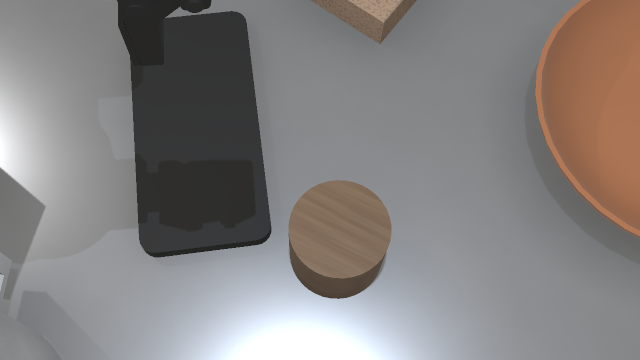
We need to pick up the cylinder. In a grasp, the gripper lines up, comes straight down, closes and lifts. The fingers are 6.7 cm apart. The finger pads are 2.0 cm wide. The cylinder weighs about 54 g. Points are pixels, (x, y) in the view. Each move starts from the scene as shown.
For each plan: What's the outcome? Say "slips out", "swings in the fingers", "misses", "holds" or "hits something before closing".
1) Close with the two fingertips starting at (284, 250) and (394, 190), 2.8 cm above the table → holds
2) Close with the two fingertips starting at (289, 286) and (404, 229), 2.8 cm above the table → holds
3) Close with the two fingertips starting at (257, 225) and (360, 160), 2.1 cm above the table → slips out
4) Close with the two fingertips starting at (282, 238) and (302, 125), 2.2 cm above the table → hits something before closing
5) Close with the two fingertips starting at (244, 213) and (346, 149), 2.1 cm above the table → misses
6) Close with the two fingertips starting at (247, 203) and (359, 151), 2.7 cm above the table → misses
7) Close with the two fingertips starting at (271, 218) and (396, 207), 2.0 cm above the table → holds
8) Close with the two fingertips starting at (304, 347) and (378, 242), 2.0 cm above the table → hits something before closing
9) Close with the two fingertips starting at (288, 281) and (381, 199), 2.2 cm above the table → holds
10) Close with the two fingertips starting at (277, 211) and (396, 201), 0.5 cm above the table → hits something before closing
